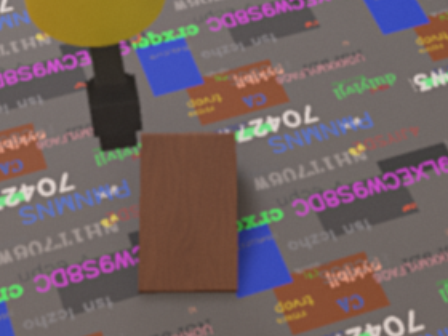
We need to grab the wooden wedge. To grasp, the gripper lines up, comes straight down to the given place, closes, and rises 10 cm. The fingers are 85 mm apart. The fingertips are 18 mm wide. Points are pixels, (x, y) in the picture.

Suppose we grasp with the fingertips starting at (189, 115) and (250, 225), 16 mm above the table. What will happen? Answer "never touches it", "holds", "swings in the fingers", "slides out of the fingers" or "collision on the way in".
slides out of the fingers
